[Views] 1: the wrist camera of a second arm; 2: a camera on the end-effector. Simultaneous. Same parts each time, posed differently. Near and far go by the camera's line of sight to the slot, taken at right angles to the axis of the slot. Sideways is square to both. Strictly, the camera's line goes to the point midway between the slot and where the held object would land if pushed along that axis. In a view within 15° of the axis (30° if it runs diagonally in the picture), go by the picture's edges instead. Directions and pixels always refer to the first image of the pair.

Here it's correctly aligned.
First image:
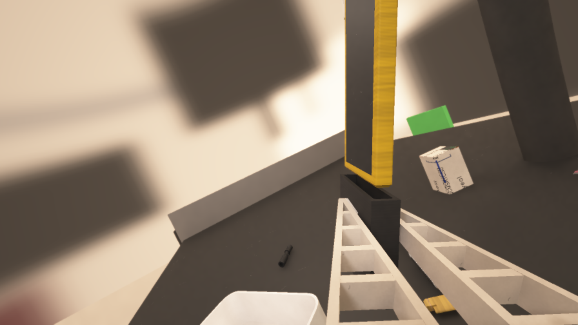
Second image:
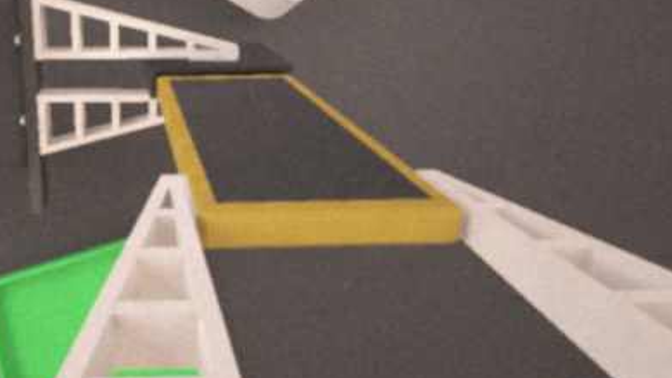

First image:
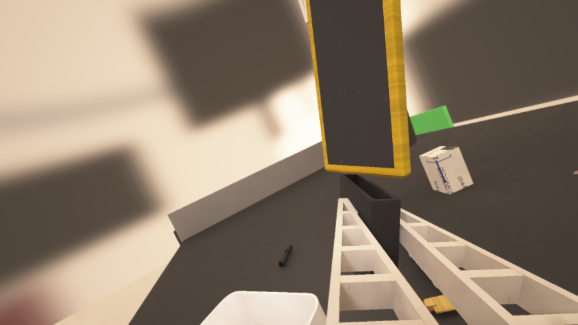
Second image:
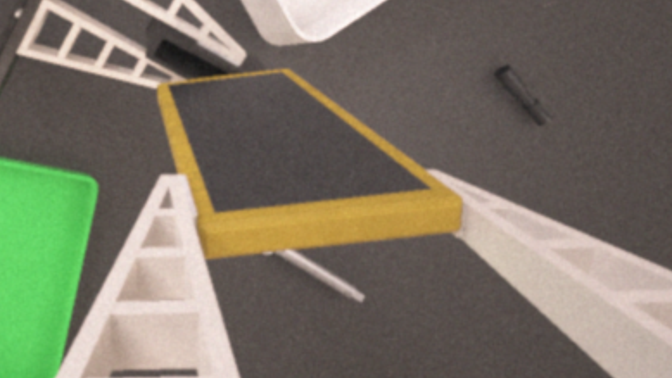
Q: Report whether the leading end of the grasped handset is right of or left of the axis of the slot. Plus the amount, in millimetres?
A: 1.0 mm left
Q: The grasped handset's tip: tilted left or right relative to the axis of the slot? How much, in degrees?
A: 5.5 degrees right

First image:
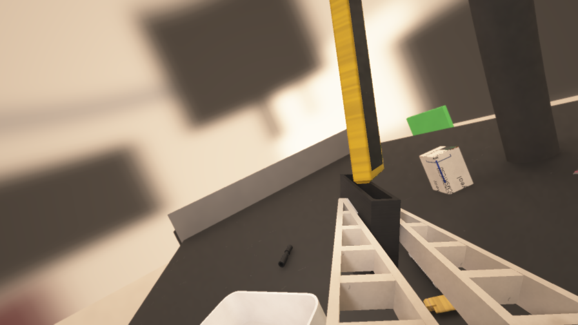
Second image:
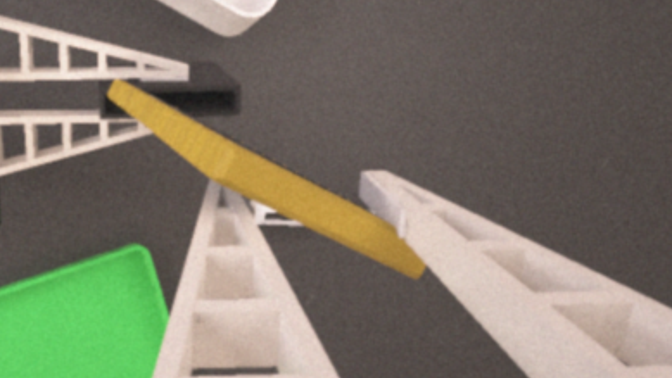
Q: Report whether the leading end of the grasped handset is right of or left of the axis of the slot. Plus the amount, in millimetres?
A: 4.3 mm right
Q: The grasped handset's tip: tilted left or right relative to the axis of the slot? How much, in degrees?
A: 8.0 degrees right
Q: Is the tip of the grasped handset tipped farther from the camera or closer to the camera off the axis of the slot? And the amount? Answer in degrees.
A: 6.1 degrees closer

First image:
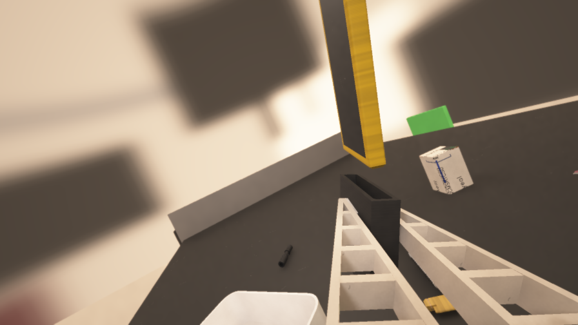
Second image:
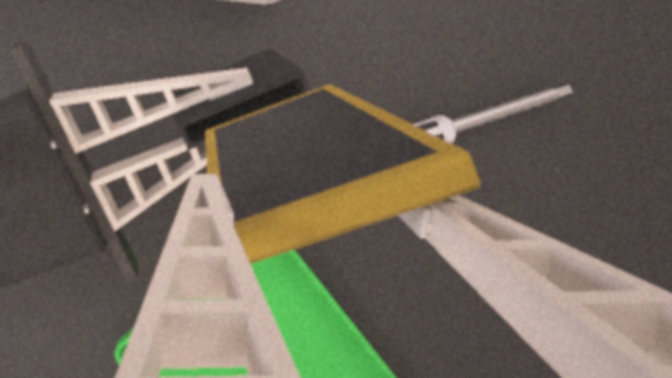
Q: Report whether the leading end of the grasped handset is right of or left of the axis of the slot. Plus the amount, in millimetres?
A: 1.5 mm left
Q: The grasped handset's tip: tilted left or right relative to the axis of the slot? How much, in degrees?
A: 8.3 degrees right
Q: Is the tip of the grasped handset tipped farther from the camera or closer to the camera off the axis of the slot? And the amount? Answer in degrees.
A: 7.7 degrees farther

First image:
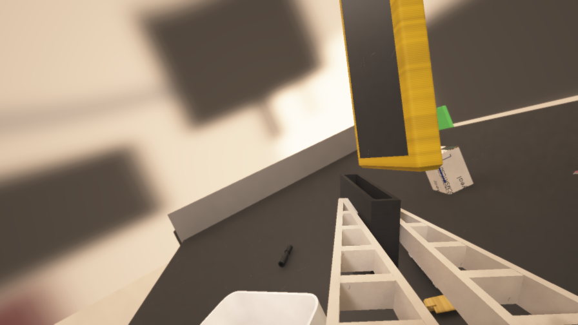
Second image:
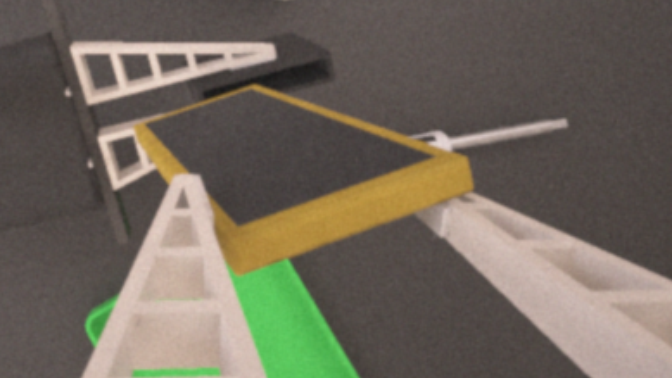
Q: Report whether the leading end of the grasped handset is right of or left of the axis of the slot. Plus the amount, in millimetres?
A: 11.2 mm right
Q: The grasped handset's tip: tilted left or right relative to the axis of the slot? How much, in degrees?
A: 7.5 degrees right
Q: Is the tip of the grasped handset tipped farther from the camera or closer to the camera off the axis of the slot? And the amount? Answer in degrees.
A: 6.4 degrees closer
